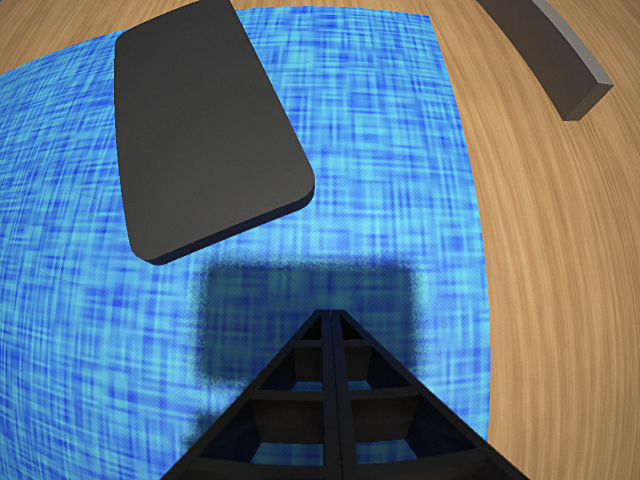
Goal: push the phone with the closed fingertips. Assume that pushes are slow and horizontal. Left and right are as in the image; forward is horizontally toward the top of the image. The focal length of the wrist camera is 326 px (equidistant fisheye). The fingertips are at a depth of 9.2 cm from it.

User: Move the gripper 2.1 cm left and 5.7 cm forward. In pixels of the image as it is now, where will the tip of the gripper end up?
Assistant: (267, 149)

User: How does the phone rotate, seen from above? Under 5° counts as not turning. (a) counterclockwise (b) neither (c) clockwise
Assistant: a
